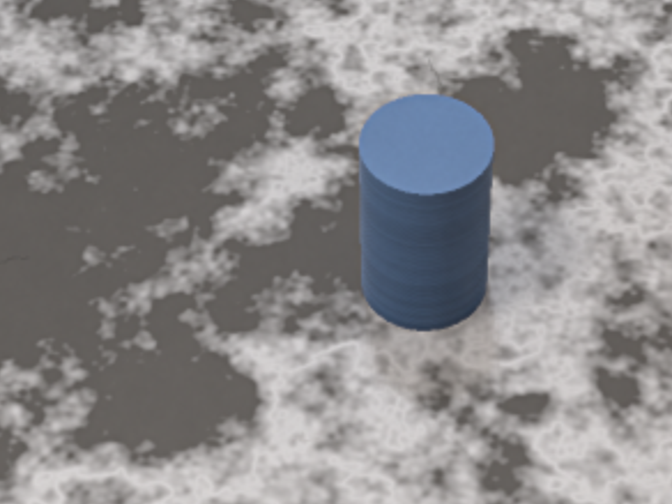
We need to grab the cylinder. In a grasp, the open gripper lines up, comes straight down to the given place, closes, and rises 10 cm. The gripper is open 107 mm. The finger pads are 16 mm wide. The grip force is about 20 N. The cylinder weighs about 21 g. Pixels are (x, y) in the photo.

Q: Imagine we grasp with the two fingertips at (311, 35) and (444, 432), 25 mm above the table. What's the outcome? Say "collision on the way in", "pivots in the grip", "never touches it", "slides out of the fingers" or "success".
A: success
